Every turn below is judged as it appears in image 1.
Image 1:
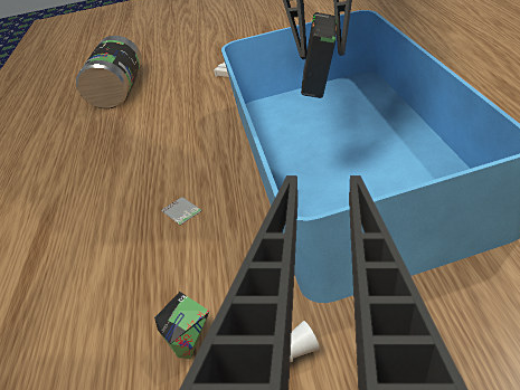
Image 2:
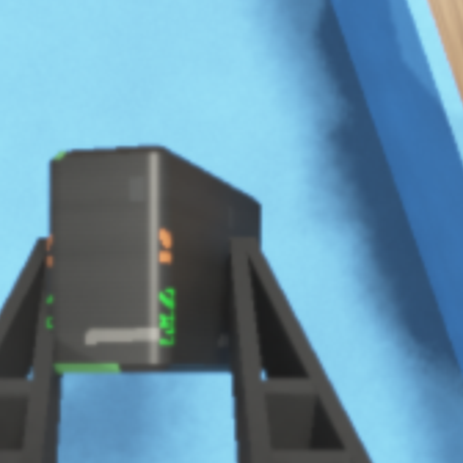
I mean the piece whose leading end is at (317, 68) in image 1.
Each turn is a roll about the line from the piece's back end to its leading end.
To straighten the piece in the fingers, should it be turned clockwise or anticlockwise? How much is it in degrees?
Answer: Anticlockwise, 19°

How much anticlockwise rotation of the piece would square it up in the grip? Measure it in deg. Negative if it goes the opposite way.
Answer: +19
